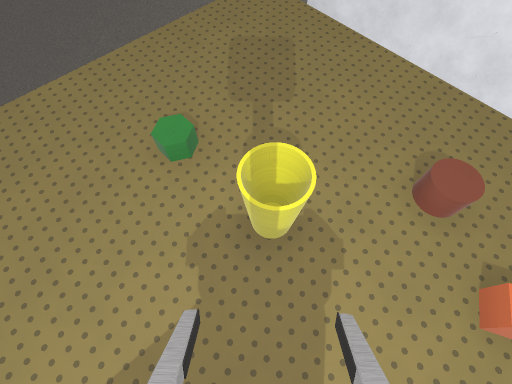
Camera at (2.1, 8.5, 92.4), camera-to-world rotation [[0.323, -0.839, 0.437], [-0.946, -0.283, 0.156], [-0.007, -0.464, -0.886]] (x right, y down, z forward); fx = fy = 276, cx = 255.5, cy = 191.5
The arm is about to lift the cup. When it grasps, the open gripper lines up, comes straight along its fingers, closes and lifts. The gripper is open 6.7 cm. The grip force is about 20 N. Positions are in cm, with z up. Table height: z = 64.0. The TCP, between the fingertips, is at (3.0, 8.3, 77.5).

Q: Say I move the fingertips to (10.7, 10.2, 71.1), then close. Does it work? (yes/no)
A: no
